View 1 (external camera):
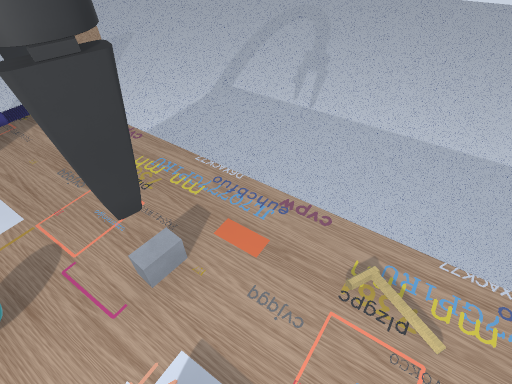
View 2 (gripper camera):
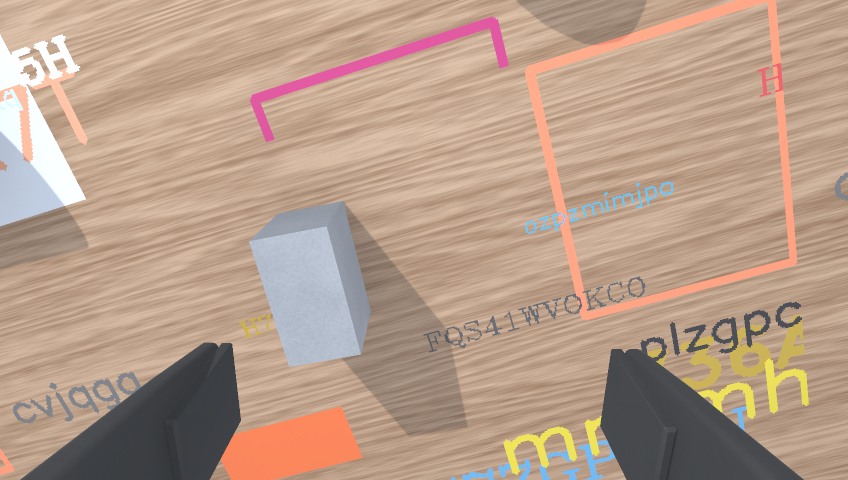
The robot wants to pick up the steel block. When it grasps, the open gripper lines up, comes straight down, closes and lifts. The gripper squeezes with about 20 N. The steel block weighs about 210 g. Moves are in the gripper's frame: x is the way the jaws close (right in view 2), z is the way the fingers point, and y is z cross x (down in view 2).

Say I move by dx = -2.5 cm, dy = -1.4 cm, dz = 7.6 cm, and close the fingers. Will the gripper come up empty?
No

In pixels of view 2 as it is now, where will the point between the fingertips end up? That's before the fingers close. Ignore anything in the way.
(344, 207)

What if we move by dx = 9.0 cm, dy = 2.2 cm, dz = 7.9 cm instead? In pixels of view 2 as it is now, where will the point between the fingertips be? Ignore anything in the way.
(680, 311)

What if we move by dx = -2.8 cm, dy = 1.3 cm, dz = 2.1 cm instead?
(300, 377)

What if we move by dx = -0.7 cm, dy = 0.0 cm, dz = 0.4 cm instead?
(387, 371)
